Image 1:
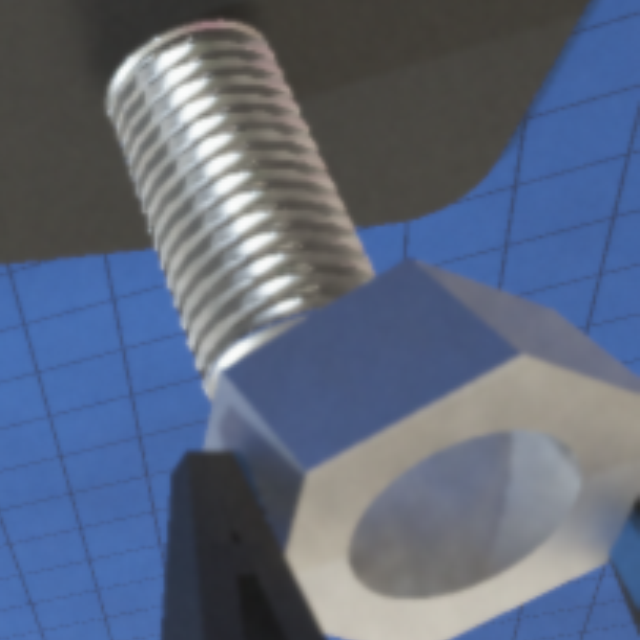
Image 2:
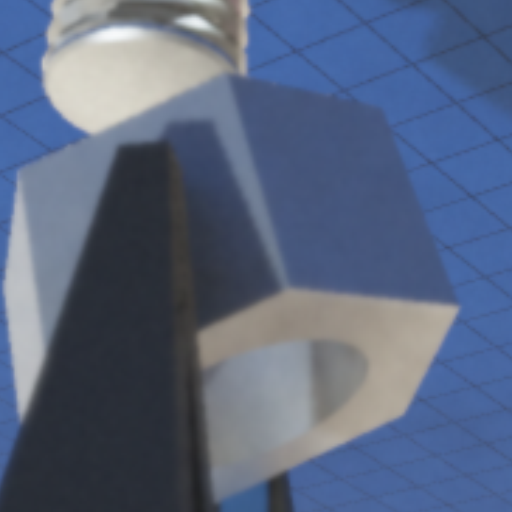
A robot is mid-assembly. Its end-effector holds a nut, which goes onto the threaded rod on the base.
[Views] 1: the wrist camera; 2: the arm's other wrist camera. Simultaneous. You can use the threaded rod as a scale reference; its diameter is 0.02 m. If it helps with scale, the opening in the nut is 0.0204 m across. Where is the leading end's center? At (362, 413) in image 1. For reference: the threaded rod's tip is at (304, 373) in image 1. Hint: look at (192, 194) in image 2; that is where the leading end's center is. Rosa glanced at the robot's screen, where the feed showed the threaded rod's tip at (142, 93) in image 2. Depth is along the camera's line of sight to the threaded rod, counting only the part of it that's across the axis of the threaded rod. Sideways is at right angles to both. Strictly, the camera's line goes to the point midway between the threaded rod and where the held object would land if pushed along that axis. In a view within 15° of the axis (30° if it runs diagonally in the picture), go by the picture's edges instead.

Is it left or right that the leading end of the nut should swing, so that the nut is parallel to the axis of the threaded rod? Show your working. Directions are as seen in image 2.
Leading end at (192, 194)
10 mm back along its center line: (221, 313)
If it were straight, that would be at (184, 317)
The difference has a component of 36.9 px right
At about 12.17 px/mm, that's 36.9 / 12.17 = 3.0 mm
Its tail end leans asin(3.0 / 10) = 17° that way, so its leading end points left
=> right
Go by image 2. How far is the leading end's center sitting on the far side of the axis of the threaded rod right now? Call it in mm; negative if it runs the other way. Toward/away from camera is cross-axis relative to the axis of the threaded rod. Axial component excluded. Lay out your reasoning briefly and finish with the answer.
Image 2: leading end at (192, 194), threaded rod at (142, 93)
Image 1: leading end at (362, 413), threaded rod at (304, 373)
Let g be the gap along the axis, d the offset away from image 2's camera, and s the offset to the right in image 2
s ≈ 5.3 mm
In image 2 it looks 7.6 mm out along the axis: 0.86 g + 0.51 d - 0.01 s = 7.6
In image 1 it looks 3.4 mm across the axis (right is positive): 0.62 d + 0.79 s = 3.4
Solving: g = 9.7 mm, d = -1.3 mm
=> -1.3
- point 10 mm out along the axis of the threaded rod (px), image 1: (334, 447)
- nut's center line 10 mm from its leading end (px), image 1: (419, 473)
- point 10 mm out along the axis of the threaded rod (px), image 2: (131, 200)
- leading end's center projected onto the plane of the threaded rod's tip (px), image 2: (198, 91)
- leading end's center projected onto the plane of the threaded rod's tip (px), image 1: (331, 340)
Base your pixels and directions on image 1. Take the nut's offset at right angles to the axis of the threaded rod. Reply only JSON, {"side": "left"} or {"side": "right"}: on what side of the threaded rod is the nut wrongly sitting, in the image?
{"side": "right"}
